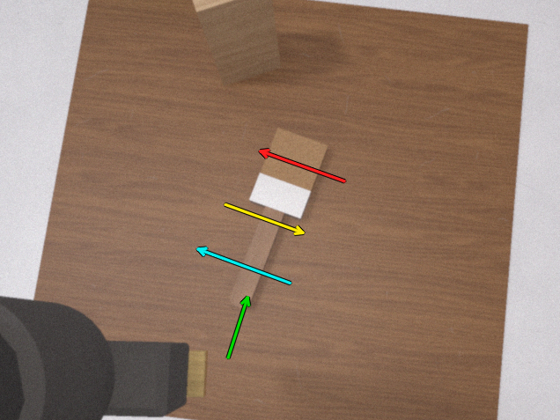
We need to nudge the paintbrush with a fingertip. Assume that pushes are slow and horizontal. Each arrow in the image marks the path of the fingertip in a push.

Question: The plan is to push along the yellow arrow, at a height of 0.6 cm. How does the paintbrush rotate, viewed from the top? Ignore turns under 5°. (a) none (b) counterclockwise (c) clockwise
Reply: b
